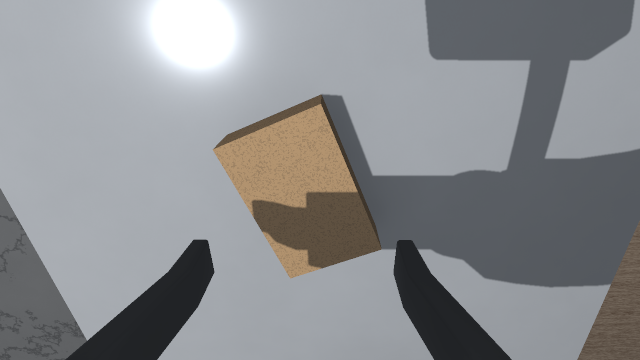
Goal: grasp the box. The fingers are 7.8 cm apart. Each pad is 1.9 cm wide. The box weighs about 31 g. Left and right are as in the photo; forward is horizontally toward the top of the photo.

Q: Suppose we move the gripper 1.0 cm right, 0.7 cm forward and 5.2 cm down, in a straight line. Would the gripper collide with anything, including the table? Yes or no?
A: Yes

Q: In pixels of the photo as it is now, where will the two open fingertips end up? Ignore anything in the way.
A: [258, 187] and [396, 187]

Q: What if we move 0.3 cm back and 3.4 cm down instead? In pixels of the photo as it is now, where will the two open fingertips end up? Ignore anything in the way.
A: [233, 219] and [381, 219]

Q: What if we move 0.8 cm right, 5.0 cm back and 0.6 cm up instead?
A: [238, 348] and [402, 350]
